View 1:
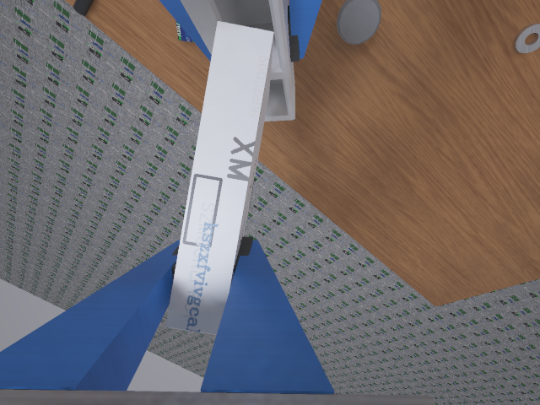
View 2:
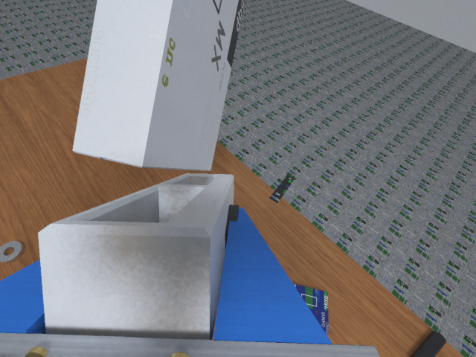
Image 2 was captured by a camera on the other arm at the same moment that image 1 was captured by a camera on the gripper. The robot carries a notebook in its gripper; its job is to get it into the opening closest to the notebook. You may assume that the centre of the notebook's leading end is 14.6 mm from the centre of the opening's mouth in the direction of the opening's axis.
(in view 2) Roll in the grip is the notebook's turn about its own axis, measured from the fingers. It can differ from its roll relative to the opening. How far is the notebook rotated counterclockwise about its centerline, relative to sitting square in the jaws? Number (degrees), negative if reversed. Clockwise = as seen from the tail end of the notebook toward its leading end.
-3.2
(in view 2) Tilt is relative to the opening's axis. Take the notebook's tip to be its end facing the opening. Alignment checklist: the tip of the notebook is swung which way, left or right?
left
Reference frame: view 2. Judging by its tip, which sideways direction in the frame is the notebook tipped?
Left
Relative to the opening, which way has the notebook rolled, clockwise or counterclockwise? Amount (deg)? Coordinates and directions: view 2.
10.2 deg clockwise
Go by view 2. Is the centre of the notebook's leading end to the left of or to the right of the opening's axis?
right
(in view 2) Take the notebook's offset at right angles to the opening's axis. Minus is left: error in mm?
1 mm
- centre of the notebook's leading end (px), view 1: (249, 64)
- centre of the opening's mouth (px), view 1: (251, 38)
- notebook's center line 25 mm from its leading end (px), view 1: (241, 111)
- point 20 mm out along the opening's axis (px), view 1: (251, 74)
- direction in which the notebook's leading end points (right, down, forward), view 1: [0.17, -0.99, -0.01]
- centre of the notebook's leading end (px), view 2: (161, 164)
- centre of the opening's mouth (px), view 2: (159, 198)
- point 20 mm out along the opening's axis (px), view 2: (159, 151)
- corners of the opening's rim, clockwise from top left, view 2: (79, 218), (158, 186), (201, 187), (162, 220)
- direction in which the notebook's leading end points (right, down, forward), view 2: [-0.20, 0.98, 0.06]
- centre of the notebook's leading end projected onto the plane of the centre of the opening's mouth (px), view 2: (162, 198)
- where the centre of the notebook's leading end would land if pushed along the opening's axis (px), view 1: (249, 38)
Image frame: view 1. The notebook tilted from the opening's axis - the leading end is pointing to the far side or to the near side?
near side
